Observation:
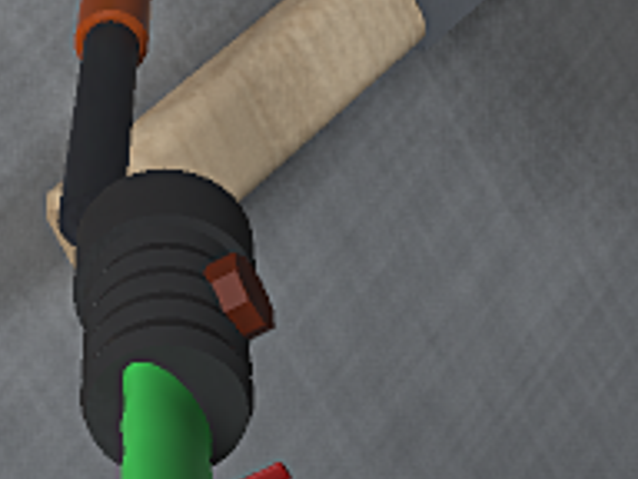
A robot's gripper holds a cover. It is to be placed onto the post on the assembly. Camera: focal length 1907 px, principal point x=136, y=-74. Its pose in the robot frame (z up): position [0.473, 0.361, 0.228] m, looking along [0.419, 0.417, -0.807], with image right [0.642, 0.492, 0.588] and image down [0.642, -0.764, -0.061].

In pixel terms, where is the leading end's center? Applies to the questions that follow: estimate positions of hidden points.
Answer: x=164, y=244

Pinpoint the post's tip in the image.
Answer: x=90, y=222

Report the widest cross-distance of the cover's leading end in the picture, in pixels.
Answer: 177 px

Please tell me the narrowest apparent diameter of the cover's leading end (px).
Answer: 150 px

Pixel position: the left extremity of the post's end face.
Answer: x=57, y=219

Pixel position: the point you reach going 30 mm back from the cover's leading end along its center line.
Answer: x=168, y=451

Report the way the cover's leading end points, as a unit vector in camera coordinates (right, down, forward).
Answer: [0.00, -0.39, 0.92]

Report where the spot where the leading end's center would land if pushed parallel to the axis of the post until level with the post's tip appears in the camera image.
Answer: x=165, y=226

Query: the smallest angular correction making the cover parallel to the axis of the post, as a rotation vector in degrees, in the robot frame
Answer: [1, -1, -1]

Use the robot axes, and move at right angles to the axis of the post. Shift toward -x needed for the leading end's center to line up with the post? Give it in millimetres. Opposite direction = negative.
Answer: 4.7

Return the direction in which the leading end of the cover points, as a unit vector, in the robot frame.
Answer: [0.14, 0.69, -0.71]

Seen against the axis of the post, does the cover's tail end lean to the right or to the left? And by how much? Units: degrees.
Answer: Right, 2 degrees

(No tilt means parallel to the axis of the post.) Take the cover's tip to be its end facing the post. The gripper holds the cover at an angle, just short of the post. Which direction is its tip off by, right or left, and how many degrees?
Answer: Left, 2 degrees
